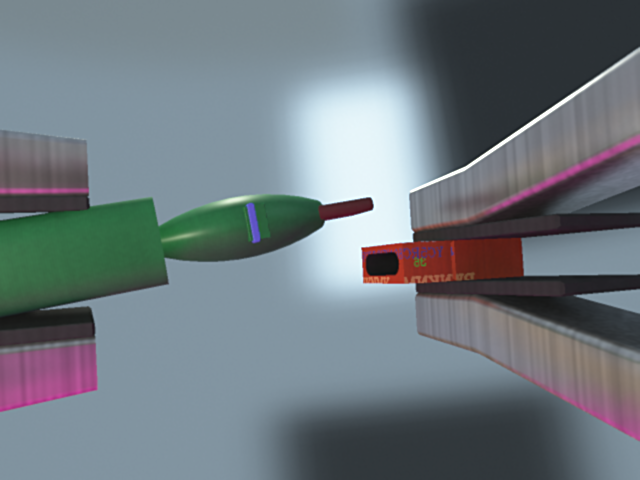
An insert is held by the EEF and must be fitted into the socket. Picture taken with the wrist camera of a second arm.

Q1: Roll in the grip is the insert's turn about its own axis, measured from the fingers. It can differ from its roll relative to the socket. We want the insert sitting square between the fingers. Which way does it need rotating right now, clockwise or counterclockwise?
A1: It needs rotating clockwise, by 5°.

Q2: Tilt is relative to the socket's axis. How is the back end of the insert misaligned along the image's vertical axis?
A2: Tilted down

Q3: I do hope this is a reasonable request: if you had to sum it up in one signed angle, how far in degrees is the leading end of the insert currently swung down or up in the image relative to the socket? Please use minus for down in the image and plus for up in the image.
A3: +8°

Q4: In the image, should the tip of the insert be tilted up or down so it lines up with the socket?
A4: down

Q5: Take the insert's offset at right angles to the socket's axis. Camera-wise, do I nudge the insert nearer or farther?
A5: nearer

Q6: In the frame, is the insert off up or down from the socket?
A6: up

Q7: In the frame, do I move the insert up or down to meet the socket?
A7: down

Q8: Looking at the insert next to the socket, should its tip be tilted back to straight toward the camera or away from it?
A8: Its tip should be tilted back away from the camera.

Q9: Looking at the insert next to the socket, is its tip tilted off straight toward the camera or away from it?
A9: Its tip is tilted off toward the camera.

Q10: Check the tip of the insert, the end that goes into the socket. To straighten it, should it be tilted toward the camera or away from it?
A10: Away from it
